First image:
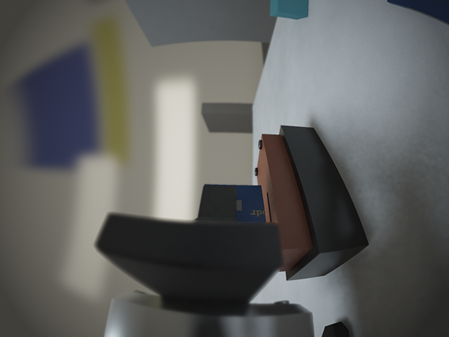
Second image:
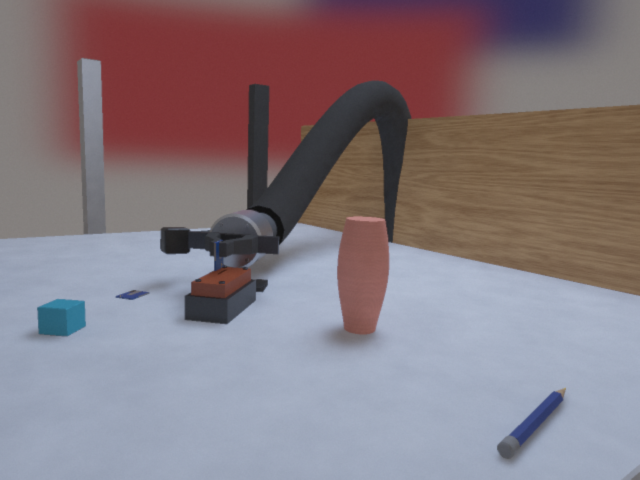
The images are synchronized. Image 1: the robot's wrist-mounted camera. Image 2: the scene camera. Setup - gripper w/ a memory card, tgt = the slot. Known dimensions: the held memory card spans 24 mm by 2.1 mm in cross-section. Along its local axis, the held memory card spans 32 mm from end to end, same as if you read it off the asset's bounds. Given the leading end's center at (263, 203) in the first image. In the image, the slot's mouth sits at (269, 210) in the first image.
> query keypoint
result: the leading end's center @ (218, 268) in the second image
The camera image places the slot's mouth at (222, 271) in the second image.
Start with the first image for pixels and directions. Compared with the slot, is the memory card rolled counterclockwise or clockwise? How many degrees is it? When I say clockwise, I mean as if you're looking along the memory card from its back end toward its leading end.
counterclockwise, 2.1 degrees
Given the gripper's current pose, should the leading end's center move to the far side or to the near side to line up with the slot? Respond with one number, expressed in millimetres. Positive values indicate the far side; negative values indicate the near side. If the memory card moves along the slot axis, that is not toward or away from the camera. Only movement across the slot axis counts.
+1.6
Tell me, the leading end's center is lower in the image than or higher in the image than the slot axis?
higher
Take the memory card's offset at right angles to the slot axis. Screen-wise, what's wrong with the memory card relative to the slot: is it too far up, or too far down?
It's too far up on the screen.
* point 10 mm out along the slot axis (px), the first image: (250, 210)
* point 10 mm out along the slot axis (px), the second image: (222, 263)
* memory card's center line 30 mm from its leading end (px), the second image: (218, 243)
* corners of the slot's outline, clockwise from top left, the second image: (216, 274), (225, 269), (227, 269), (219, 274)
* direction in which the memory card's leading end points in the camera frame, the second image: [-0.03, 0.99, 0.15]
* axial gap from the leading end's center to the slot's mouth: 3.6 mm
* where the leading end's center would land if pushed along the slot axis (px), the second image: (218, 272)
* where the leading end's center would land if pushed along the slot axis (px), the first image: (270, 203)
